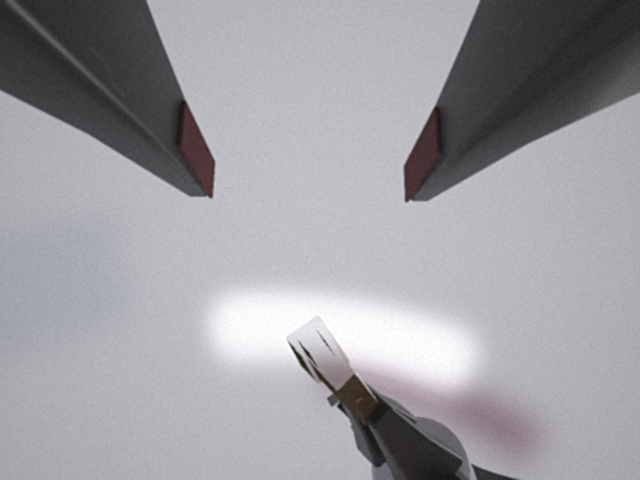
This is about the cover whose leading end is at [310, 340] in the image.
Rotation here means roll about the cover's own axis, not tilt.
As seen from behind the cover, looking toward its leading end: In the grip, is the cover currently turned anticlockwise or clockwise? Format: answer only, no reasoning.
anticlockwise
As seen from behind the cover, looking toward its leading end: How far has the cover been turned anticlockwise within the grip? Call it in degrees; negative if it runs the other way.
14
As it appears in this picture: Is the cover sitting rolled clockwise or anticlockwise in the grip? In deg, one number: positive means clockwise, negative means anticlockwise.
14
